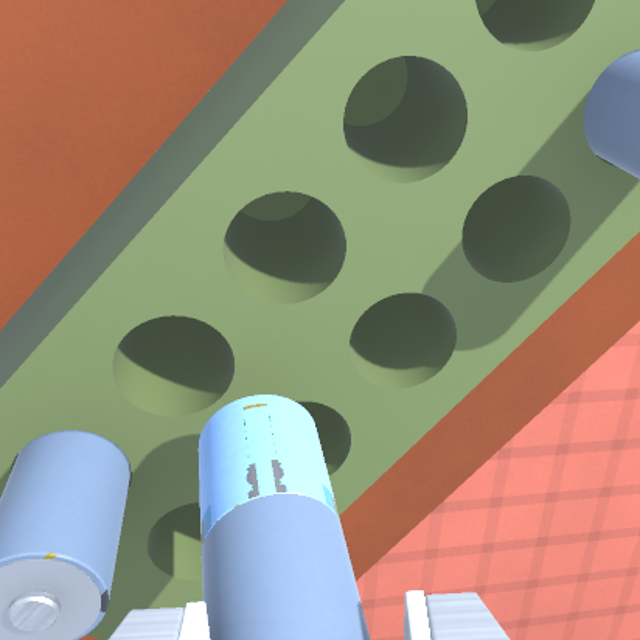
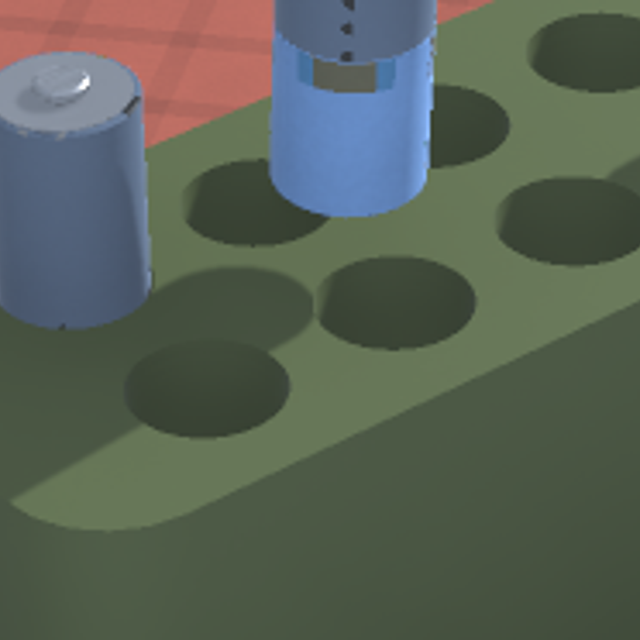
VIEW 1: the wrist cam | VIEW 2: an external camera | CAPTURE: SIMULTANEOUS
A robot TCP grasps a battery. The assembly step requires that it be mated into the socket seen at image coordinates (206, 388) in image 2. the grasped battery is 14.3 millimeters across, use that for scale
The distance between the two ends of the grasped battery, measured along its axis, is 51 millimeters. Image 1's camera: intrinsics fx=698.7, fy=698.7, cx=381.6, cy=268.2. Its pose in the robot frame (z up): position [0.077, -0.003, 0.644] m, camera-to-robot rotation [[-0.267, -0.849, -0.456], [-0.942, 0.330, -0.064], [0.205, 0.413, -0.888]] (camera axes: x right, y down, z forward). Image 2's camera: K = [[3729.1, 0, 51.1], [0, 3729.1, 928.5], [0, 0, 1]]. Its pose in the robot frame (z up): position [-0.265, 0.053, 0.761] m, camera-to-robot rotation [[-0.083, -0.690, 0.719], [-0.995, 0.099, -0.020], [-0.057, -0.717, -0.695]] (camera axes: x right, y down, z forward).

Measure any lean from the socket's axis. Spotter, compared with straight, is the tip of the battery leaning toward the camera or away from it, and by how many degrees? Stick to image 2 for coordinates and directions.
Away from the camera, 2°
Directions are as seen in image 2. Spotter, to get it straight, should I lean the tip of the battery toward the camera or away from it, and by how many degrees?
Toward the camera, 2°
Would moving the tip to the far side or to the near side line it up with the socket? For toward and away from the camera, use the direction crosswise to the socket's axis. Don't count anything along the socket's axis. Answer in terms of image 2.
near side
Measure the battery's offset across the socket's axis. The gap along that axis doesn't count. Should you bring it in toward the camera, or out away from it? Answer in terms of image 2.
In toward the camera
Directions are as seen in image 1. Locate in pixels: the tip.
[258, 440]
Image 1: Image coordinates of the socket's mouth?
[201, 542]
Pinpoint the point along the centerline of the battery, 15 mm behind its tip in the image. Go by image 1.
[272, 534]
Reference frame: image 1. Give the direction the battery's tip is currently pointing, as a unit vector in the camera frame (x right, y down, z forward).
[-0.25, -0.44, 0.86]
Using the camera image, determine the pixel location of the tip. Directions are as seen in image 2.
[348, 174]
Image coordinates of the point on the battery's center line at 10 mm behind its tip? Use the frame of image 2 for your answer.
[352, 80]
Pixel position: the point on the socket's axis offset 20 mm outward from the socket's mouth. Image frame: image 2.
[199, 195]
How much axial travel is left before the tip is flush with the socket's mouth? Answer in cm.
0.80 cm
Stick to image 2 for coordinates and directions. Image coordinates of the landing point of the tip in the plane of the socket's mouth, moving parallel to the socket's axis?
[348, 248]
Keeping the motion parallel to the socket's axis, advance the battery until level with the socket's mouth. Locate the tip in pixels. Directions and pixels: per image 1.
[255, 402]
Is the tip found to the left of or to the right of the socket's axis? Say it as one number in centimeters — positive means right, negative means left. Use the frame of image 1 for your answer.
0.76
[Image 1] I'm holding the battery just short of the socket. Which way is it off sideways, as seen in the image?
Right.
